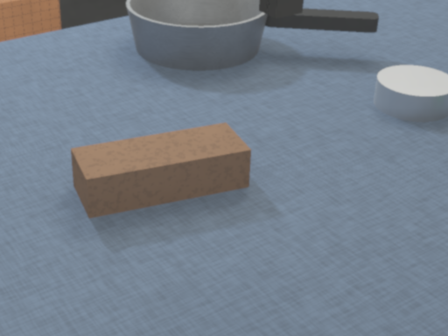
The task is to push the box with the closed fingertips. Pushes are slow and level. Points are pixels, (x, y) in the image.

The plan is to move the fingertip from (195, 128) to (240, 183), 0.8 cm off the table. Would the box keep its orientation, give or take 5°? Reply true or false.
false

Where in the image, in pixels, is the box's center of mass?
(161, 168)

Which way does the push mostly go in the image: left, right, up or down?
down
